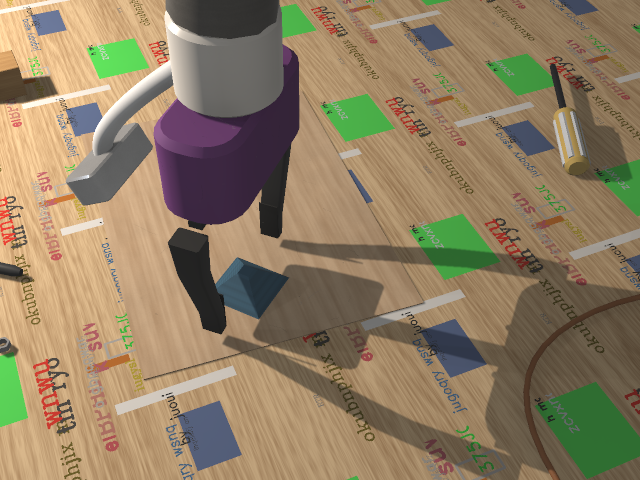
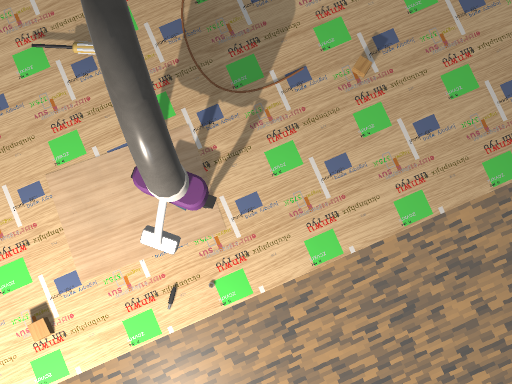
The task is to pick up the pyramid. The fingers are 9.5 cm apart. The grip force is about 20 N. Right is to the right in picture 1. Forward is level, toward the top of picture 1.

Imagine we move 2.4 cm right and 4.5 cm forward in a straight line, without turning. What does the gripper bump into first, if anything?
The pyramid
